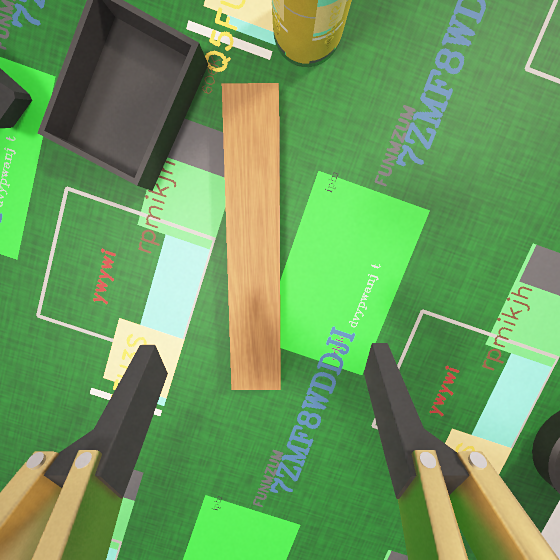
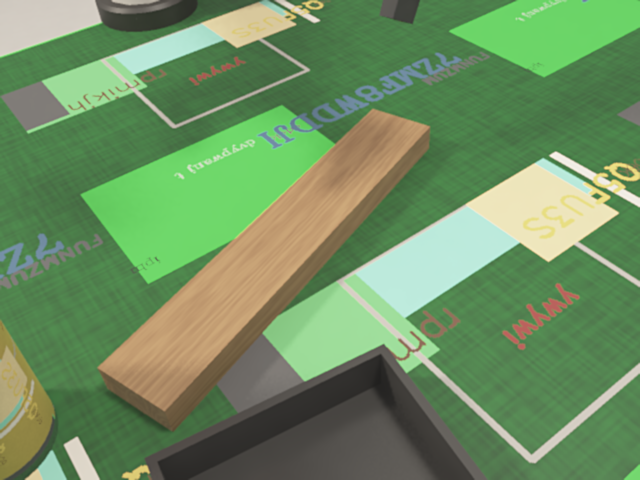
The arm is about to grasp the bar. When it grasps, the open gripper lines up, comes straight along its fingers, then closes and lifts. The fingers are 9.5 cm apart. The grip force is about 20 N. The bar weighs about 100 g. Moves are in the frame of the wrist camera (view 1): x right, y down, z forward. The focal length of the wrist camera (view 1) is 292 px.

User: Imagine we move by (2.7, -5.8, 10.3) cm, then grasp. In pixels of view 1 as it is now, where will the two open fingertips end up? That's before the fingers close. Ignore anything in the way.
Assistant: (245, 254) and (362, 252)

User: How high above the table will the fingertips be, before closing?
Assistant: 1.2 cm

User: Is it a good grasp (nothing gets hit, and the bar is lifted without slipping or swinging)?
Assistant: No.

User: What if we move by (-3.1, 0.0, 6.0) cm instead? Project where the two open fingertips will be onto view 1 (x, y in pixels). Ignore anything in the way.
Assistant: (151, 335) and (293, 334)
